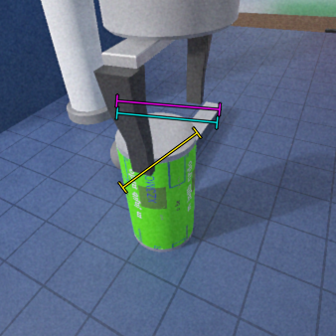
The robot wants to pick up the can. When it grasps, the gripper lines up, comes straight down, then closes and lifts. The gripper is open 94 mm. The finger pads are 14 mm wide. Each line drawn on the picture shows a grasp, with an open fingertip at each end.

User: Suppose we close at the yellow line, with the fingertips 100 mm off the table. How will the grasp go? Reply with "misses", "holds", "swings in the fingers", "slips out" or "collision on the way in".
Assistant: holds
